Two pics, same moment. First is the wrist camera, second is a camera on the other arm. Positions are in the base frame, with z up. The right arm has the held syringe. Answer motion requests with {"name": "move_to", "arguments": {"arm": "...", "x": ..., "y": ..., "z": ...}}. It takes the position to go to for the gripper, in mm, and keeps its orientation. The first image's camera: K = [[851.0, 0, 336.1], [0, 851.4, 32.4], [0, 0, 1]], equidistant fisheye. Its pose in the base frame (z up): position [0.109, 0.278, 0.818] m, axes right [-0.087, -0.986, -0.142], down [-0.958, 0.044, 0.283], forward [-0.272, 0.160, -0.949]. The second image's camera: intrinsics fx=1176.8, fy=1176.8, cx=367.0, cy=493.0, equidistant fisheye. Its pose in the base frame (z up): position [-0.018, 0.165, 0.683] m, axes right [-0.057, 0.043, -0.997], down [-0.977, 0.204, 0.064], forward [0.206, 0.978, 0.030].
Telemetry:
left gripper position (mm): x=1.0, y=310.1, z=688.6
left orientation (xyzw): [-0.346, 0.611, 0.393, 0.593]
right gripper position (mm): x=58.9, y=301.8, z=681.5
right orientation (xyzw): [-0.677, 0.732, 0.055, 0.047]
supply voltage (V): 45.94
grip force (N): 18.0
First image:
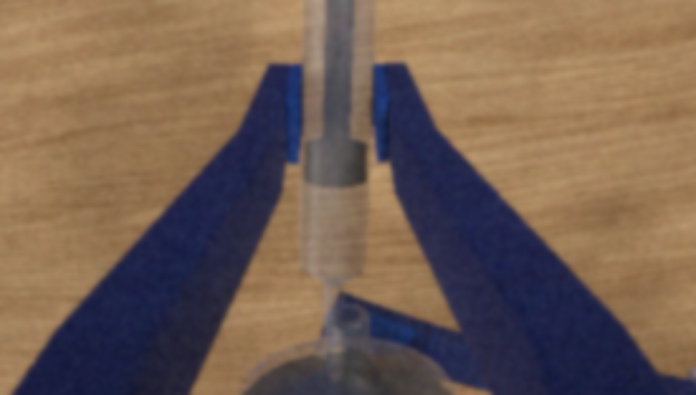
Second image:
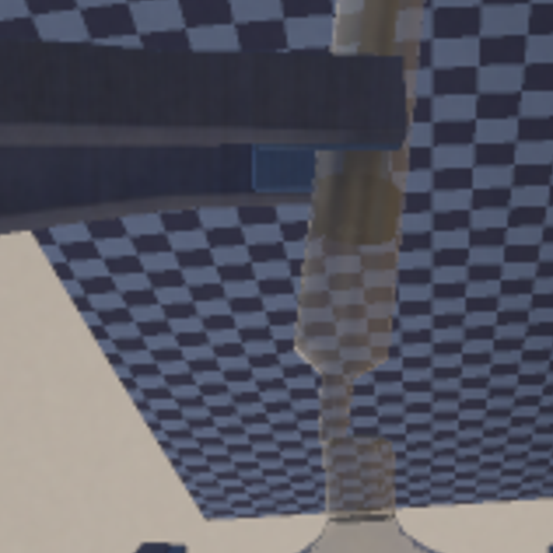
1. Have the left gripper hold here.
{"name": "move_to", "arguments": {"arm": "left", "x": 1.0, "y": 310.1, "z": 688.6}}
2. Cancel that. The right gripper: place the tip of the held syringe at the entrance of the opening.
{"name": "move_to", "arguments": {"arm": "right", "x": 58.3, "y": 299.5, "z": 678.1}}
